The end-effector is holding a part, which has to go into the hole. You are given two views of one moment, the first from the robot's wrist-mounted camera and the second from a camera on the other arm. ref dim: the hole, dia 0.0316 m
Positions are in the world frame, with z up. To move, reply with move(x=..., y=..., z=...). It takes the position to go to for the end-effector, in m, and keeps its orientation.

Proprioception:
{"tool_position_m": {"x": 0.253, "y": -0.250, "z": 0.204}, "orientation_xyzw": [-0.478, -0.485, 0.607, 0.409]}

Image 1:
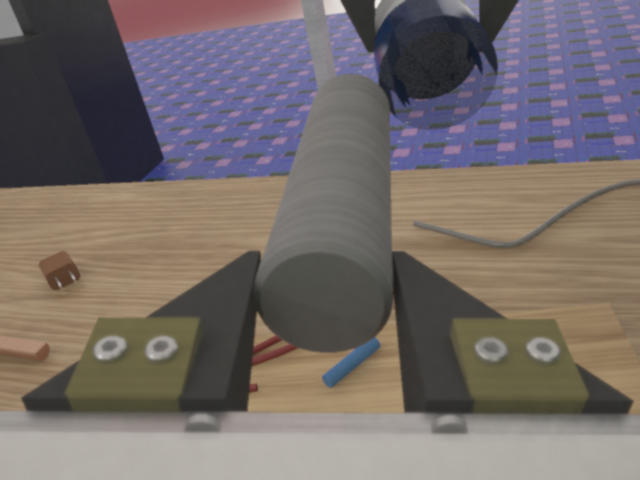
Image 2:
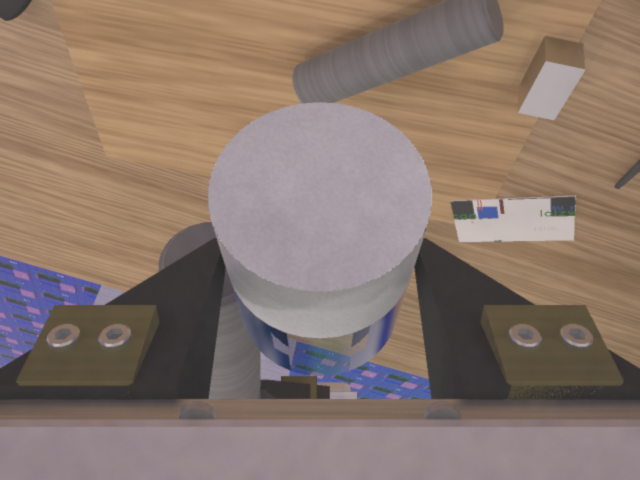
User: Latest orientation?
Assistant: [-0.478, -0.485, 0.607, 0.409]
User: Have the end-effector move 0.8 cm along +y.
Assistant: move(x=0.253, y=-0.242, z=0.204)
